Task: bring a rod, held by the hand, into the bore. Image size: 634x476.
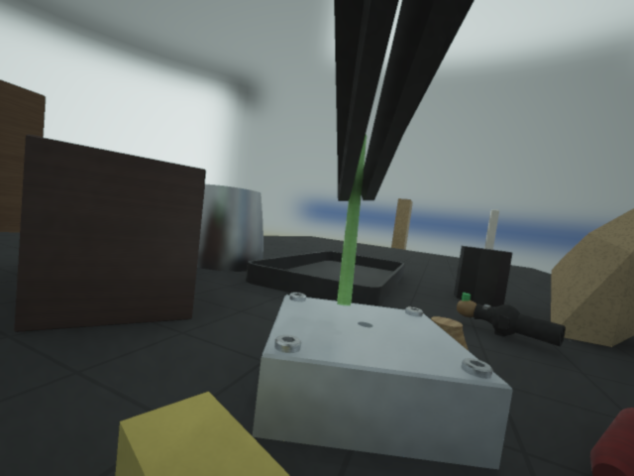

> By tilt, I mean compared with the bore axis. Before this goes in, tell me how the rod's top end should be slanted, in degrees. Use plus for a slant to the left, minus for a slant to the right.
-2.6°
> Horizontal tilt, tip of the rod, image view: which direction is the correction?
Left
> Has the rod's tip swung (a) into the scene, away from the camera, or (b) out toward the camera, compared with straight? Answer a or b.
b
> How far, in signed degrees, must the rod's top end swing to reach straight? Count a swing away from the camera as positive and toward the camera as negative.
-20.6°
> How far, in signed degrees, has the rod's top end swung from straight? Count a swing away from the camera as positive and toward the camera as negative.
+20.6°
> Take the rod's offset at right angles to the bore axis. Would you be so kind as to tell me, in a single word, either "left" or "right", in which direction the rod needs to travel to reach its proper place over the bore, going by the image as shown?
right
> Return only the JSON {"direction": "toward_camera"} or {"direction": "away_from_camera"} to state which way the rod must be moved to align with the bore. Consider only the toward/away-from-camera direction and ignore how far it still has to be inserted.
{"direction": "away_from_camera"}
